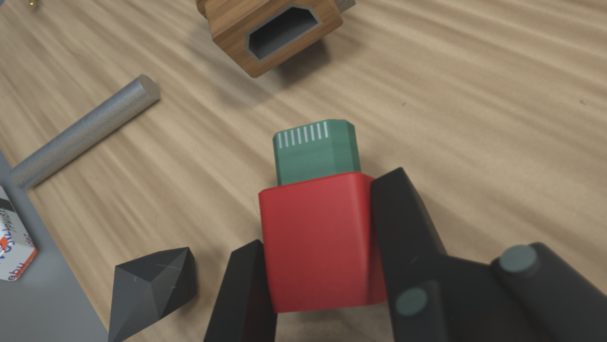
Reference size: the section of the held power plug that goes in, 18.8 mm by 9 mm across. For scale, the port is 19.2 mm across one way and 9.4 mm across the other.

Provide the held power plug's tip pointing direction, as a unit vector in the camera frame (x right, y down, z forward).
[-0.12, -0.97, 0.19]
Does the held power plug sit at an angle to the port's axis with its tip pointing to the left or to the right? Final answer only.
right
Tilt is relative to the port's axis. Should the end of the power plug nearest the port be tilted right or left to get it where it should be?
left
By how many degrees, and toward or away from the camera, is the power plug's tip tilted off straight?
20 degrees, toward the camera.
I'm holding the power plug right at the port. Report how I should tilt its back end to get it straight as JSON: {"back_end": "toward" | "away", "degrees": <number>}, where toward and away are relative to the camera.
{"back_end": "toward", "degrees": 20}
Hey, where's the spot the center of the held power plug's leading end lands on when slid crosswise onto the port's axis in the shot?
[313, 128]
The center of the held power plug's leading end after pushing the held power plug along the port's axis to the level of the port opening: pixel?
[276, 32]
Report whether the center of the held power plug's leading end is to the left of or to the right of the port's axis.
left
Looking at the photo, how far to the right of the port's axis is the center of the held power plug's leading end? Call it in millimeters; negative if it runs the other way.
-1.0
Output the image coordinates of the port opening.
[279, 31]
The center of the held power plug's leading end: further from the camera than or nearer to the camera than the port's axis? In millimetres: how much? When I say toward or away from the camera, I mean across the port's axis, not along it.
further, 0.1 mm
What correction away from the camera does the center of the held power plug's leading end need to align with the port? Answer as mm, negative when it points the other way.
-0.1
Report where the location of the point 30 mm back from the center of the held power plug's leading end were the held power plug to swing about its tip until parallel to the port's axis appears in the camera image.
[349, 246]
